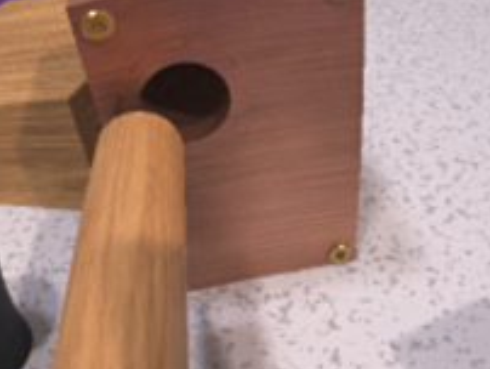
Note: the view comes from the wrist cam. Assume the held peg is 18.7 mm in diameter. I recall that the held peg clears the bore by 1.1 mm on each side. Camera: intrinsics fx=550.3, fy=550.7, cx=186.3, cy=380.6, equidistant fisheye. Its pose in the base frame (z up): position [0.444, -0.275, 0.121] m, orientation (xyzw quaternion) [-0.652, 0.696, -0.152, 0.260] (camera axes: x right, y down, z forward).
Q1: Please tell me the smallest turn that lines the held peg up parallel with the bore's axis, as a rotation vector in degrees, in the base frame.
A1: [0, -3, 5]
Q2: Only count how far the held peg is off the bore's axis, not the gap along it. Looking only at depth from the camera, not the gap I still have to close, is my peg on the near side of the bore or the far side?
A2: It's on the far side.
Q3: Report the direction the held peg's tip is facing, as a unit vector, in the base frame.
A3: [1.00, 0.01, -0.06]
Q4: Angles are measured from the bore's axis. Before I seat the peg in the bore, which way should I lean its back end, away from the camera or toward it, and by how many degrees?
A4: Away from the camera, by 3 degrees.
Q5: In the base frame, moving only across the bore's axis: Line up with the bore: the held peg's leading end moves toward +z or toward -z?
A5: +z
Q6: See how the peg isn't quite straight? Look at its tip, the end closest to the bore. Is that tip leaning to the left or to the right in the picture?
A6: Right
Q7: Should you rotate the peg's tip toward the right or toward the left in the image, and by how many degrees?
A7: Toward the left, 6°
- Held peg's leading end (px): [139, 150]
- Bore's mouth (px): [184, 103]
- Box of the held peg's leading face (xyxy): [97, 112, 183, 185]
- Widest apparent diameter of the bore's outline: 93 px
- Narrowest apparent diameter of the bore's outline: 80 px
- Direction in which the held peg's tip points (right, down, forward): [-0.02, -0.79, 0.61]
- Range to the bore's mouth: 12.8 cm
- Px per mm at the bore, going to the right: 4.5
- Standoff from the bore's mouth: 9.0 mm
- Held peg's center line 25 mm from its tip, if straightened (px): [148, 219]
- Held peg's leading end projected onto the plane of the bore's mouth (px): [137, 130]
